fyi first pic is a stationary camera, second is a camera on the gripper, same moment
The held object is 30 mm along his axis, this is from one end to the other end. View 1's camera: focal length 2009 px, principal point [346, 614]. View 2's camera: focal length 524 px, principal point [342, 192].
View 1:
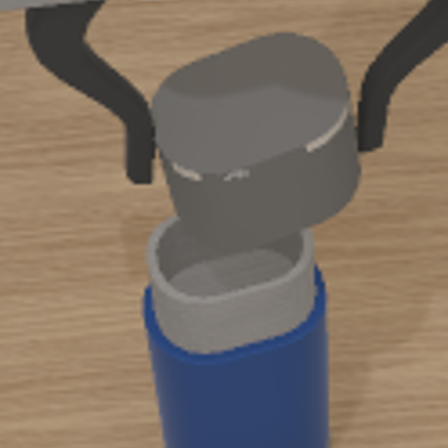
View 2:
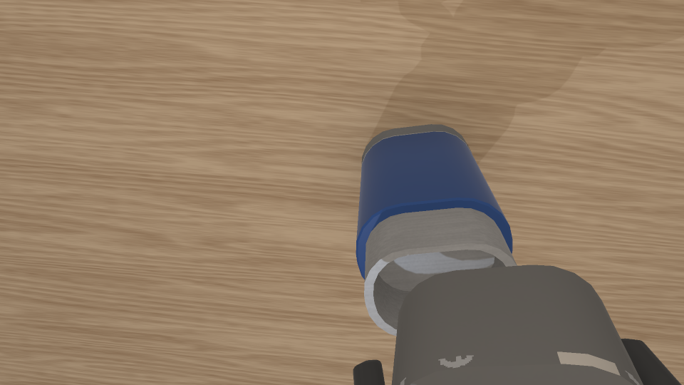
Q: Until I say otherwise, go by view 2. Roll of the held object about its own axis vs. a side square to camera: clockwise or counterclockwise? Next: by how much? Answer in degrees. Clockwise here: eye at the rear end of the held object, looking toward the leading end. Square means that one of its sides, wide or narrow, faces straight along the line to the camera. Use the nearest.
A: 4° clockwise
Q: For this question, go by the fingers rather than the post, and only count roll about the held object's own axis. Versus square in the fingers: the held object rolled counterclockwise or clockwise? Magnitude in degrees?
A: 7° counterclockwise
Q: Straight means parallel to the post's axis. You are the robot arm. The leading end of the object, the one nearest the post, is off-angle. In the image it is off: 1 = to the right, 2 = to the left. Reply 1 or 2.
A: 1
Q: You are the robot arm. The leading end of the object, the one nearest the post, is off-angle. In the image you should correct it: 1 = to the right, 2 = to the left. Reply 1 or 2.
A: 2
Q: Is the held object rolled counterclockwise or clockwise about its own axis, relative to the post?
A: Counterclockwise
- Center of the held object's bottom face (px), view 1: [266, 183]
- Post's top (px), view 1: [229, 248]
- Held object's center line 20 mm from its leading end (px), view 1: [254, 131]
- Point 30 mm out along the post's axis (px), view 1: [222, 170]
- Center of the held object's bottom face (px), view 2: [498, 327]
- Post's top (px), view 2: [441, 293]
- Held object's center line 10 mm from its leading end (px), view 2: [503, 358]
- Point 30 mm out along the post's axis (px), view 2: [458, 374]
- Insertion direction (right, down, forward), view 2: [0.06, -0.39, 0.92]
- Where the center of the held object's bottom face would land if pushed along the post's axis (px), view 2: [482, 283]
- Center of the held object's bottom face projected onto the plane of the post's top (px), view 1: [269, 230]
